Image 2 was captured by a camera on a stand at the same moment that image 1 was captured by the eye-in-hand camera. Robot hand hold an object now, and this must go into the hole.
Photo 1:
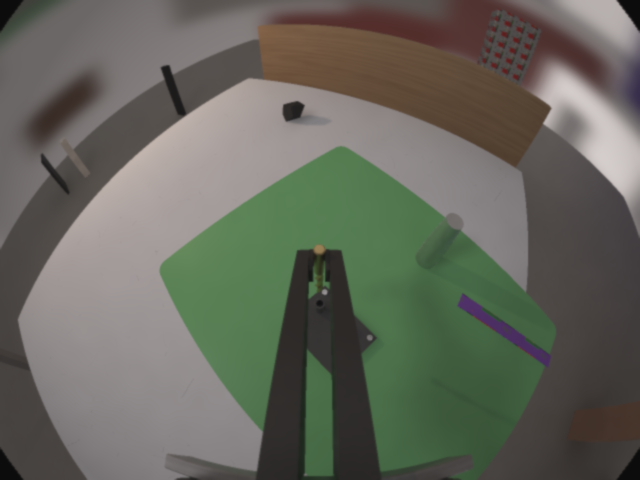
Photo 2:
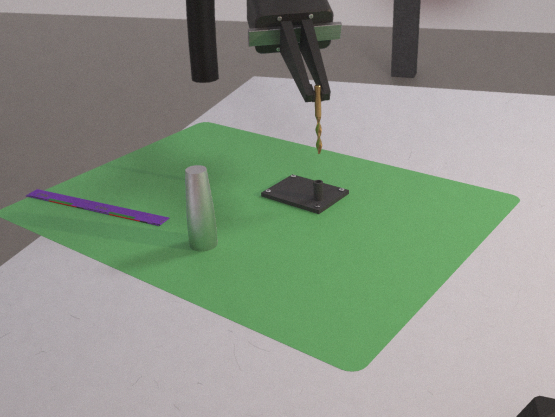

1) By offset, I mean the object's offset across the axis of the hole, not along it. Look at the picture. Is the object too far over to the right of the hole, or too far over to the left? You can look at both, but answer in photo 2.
right

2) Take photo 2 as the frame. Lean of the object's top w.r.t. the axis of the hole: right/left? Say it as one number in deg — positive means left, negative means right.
+1

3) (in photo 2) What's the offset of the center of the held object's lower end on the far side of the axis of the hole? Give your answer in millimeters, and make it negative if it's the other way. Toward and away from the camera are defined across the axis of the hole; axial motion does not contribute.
-2.4

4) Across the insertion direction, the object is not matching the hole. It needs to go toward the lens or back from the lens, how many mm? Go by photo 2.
Back from the lens, 2.4 mm.

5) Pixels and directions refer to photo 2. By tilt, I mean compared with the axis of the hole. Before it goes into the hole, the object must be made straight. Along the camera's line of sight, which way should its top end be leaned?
Toward the camera

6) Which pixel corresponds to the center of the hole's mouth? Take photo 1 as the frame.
(319, 303)

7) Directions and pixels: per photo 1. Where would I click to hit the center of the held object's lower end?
(318, 289)

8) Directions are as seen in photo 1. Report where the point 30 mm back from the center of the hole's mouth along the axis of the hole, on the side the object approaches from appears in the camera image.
(319, 293)

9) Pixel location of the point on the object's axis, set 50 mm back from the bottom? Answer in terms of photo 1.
(319, 263)

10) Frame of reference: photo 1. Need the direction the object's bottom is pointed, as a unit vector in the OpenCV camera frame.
[-0.01, 0.49, 0.87]

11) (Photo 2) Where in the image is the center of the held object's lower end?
(319, 153)

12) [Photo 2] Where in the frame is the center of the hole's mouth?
(318, 181)

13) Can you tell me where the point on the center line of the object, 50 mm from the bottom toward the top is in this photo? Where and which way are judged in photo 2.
(317, 104)

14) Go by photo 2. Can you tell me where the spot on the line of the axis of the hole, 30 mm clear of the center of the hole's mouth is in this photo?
(317, 154)

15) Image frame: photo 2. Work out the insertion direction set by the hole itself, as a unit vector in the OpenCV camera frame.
[0.04, 0.89, 0.46]

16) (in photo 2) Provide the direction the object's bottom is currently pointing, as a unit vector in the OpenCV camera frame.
[0.05, 0.90, 0.43]

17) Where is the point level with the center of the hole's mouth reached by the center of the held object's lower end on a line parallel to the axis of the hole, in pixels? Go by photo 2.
(319, 182)

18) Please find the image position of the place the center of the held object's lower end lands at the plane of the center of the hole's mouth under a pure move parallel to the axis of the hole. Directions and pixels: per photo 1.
(318, 300)

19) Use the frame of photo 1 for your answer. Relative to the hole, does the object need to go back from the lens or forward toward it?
Forward toward the lens, 2.7 mm.

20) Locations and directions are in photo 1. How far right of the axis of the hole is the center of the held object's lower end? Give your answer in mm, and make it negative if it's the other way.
-0.8
